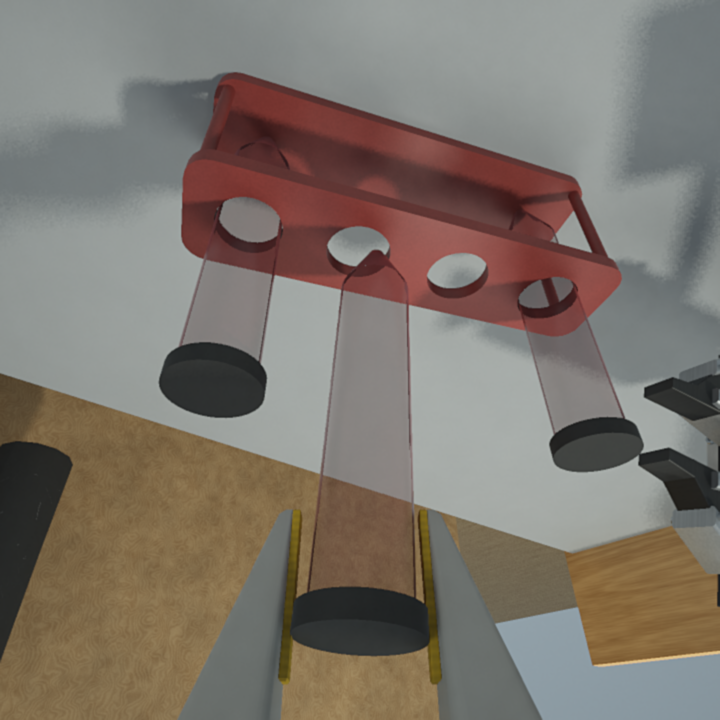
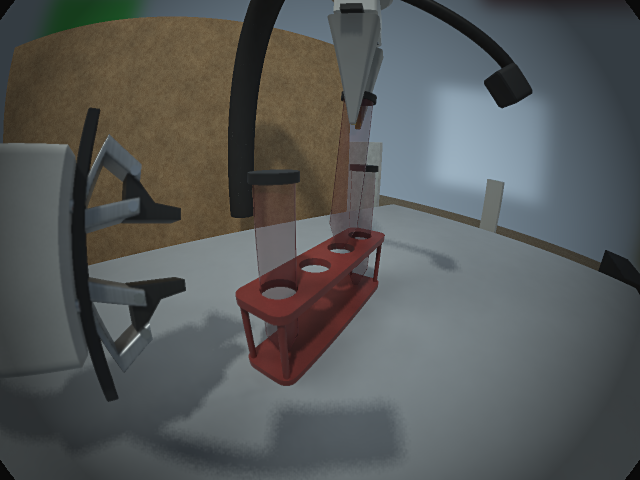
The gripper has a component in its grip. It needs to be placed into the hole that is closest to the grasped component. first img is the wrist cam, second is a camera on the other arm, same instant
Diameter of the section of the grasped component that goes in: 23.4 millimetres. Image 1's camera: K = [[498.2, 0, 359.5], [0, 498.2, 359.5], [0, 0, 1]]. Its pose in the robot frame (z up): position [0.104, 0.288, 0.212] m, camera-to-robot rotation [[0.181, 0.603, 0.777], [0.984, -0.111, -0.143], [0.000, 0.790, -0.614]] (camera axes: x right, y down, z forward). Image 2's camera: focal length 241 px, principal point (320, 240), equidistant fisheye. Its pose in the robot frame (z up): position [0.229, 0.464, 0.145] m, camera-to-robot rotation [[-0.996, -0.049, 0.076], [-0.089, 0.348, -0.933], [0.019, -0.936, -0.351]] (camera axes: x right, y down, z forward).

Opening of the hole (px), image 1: (358, 253)
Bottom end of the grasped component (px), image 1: (376, 255)
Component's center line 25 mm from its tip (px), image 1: (374, 299)
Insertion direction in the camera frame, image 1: [0.00, -0.79, 0.61]
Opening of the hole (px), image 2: (340, 247)
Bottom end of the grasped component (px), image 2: (340, 248)
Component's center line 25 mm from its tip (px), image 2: (344, 220)
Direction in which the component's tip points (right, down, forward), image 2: [-0.11, 0.94, 0.32]
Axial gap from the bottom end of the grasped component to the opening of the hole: 0.002 m
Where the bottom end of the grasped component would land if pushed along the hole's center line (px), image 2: (339, 250)
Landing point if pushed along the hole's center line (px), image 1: (376, 252)
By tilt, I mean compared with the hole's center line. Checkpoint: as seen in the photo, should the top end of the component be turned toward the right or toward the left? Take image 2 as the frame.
left
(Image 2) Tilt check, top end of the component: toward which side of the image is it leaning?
Right
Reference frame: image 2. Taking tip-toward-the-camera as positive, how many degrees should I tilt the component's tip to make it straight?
-2.0 degrees
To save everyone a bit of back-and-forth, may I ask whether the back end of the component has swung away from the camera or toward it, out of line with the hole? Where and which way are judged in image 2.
Away
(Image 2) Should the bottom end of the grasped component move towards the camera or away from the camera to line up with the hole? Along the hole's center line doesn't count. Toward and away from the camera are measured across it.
Away
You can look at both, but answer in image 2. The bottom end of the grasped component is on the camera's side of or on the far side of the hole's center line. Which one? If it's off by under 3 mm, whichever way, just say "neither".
Camera's side
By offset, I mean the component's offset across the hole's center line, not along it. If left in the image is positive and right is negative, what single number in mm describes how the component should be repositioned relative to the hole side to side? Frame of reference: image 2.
-1 mm
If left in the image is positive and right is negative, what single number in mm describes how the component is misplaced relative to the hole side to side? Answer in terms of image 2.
+1 mm
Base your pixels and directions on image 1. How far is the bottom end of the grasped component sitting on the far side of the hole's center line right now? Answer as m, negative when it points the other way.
0.000
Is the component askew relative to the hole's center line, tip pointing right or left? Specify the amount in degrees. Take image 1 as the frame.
2.7° right
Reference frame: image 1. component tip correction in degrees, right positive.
-2.7
